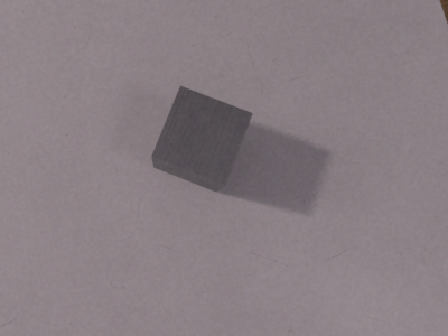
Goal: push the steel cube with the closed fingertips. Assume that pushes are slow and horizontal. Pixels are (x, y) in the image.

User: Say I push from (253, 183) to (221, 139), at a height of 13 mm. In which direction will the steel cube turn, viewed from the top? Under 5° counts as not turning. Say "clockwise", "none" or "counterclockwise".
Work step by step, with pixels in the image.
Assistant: In the image, it goes mostly up.
The center of mass is at (199, 142).
The push's line passes right of the center of mass.
Pushing up, right of the center of mass, turns it counterclockwise.
Answer: counterclockwise
